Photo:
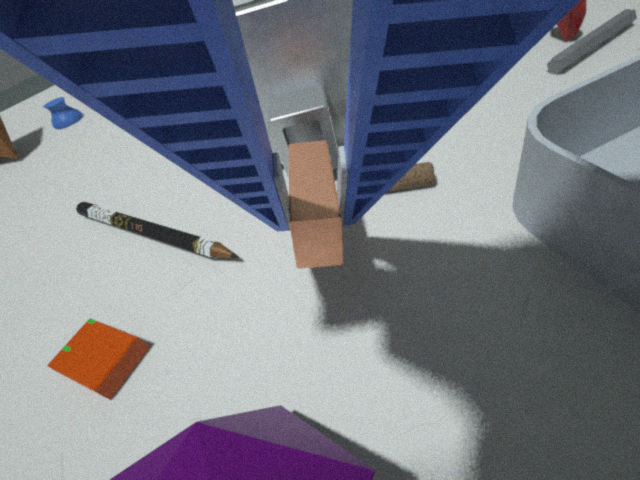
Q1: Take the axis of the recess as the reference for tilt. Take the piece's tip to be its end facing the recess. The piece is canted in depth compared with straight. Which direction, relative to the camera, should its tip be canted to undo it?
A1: Toward the camera
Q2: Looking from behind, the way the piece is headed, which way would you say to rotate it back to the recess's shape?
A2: Counterclockwise.
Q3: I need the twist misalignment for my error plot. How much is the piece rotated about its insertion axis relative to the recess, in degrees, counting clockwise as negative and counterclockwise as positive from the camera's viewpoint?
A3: -10°
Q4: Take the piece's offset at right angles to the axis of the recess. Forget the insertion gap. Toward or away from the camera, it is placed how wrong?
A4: Too much toward the camera
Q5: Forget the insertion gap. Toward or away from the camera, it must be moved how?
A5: Away from the camera
